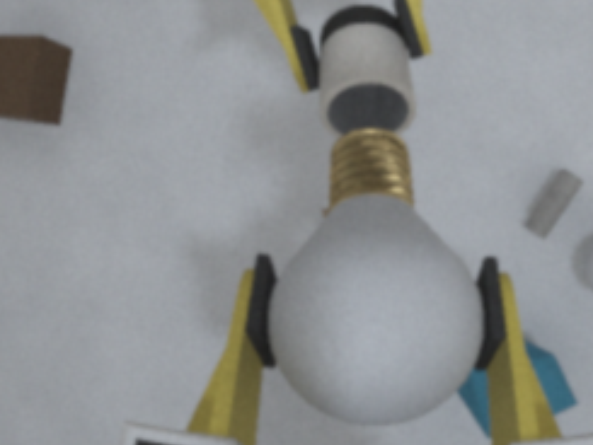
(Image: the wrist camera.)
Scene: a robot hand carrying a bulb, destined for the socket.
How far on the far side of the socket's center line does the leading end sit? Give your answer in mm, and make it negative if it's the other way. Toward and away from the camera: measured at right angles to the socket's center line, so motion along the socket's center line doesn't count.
4
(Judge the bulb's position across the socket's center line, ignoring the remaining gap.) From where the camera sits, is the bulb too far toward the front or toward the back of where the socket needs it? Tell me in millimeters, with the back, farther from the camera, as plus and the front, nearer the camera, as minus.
+4 mm
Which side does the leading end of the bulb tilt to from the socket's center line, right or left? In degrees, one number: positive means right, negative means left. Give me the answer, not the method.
2
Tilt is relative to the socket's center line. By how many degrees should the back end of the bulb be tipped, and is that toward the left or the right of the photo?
2°, toward the right.
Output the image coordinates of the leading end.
(369, 152)
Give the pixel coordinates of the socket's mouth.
(368, 112)
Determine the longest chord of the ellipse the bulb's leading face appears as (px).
73 px
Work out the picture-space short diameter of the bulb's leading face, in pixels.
46 px
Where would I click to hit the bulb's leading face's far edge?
(371, 174)
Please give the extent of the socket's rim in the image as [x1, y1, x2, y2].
[327, 82, 408, 139]
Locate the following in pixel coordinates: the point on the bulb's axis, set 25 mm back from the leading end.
(373, 256)
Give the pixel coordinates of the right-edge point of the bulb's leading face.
(406, 150)
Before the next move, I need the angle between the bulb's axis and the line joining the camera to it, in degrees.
50 deg
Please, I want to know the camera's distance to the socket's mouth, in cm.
12.1 cm
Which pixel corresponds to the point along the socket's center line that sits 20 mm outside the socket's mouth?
(374, 187)
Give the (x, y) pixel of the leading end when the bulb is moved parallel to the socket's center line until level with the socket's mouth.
(367, 124)
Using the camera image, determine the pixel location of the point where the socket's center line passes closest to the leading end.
(370, 141)
